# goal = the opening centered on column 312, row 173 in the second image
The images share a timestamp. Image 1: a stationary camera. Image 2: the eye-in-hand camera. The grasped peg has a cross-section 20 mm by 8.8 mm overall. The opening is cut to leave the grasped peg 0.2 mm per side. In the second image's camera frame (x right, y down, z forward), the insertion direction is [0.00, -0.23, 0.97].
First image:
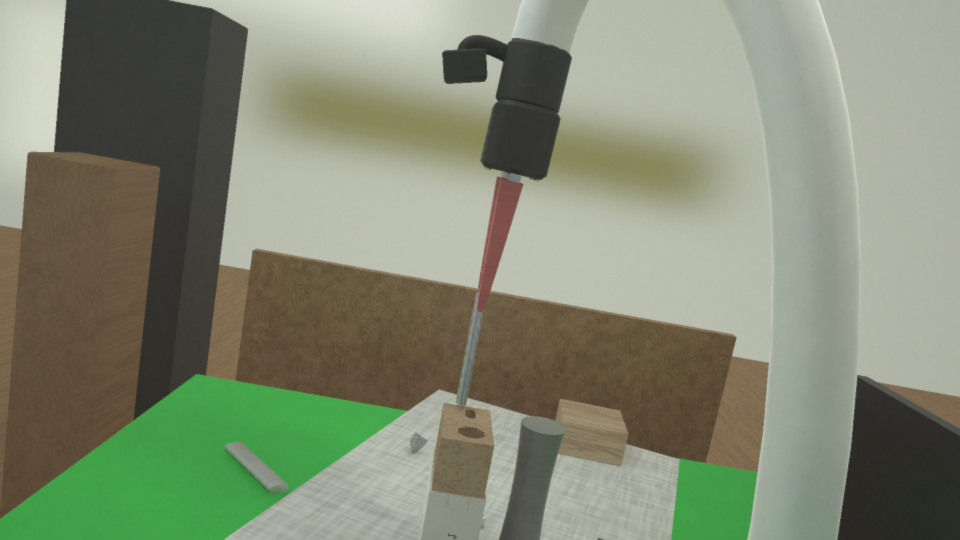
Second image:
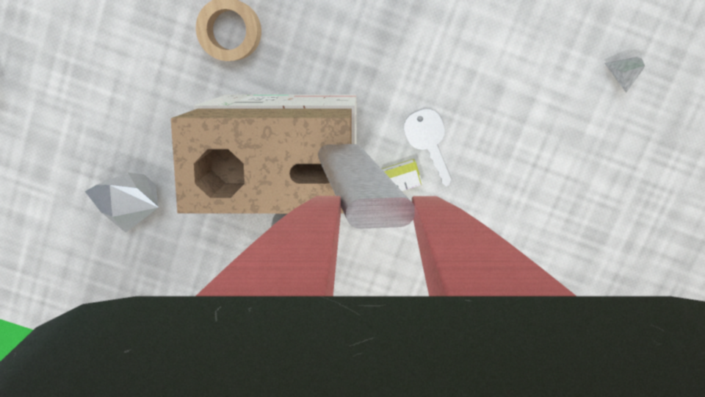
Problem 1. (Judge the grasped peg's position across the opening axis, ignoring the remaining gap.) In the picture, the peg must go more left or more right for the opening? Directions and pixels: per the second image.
More left
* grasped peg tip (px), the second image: (341, 154)
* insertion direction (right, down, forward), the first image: [-0.18, 0.97, 0.16]
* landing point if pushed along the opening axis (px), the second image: (341, 153)
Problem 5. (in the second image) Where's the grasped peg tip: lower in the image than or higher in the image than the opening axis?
higher
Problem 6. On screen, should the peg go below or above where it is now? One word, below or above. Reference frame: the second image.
below
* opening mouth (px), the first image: (470, 413)
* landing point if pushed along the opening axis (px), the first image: (460, 407)
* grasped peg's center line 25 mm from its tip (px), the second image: (348, 165)
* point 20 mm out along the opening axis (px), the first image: (474, 392)
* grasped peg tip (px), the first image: (461, 403)
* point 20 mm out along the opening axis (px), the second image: (308, 182)
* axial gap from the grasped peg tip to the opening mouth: 3.6 mm
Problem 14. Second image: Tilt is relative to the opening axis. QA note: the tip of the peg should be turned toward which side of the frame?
Right
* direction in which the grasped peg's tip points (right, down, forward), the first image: [-0.18, 0.98, 0.01]
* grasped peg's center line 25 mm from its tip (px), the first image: (466, 375)
